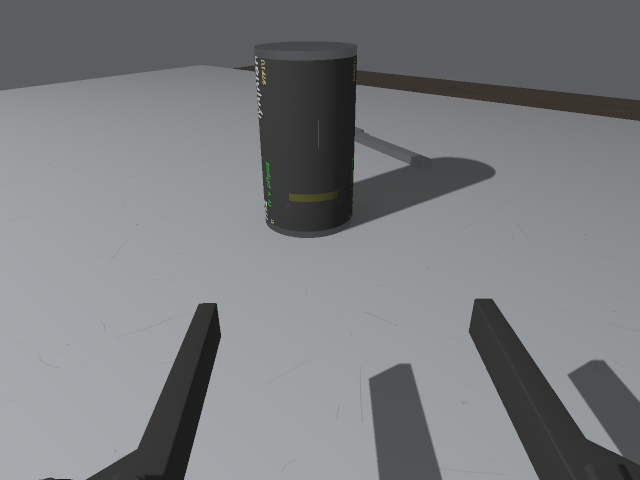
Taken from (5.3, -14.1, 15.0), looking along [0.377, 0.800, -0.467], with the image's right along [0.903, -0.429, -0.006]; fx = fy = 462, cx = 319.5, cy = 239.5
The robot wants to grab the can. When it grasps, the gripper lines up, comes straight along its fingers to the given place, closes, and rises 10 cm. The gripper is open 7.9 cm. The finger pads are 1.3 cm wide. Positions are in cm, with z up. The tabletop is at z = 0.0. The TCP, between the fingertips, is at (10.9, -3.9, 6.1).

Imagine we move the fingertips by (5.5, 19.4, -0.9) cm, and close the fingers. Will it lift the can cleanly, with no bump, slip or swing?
No.
